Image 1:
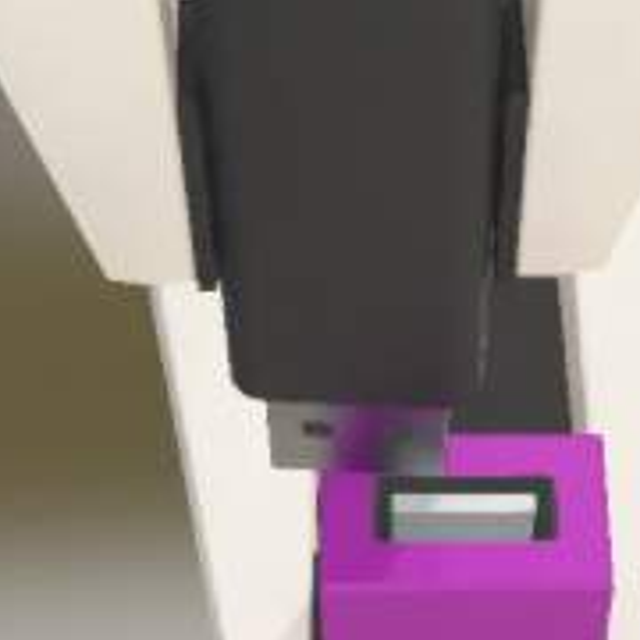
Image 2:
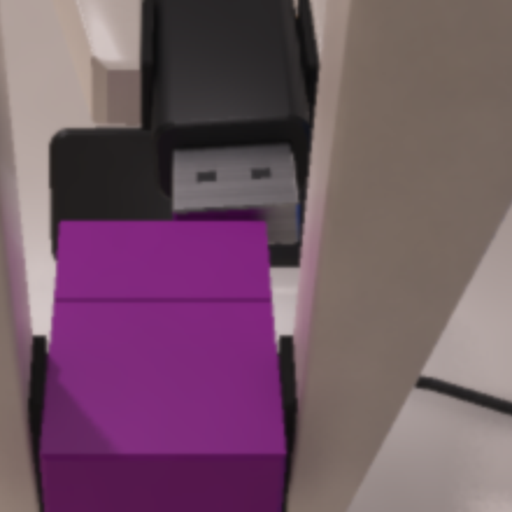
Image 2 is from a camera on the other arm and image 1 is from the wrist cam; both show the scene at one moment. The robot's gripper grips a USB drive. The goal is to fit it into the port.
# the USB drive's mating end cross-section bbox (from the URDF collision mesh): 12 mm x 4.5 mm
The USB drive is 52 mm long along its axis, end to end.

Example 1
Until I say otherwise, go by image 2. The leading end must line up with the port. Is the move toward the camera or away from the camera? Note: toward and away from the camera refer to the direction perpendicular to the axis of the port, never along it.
away

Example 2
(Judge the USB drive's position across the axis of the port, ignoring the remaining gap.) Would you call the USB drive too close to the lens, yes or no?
Yes

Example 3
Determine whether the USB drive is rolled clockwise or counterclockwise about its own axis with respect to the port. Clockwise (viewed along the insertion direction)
clockwise

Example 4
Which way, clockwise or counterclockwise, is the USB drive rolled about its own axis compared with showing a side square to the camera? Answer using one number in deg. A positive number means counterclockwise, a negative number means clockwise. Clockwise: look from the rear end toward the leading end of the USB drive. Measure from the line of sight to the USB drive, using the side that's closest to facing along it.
1

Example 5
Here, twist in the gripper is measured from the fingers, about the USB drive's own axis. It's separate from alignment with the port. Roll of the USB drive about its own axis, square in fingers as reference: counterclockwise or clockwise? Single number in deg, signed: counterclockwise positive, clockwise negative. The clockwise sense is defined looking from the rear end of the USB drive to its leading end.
-5
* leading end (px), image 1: [360, 446]
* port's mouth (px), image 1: [464, 508]
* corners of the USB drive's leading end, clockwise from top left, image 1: [276, 414], [448, 422], [445, 478], [270, 470]
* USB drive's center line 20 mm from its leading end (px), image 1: [356, 279]
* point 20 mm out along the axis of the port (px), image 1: [473, 345]
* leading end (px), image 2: [236, 227]
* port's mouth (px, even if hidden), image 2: [162, 271]
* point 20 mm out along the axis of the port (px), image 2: [162, 163]
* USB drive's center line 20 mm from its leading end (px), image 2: [230, 121]
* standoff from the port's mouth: 0.2 mm
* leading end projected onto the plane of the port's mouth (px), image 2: [236, 228]
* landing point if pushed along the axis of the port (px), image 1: [360, 447]
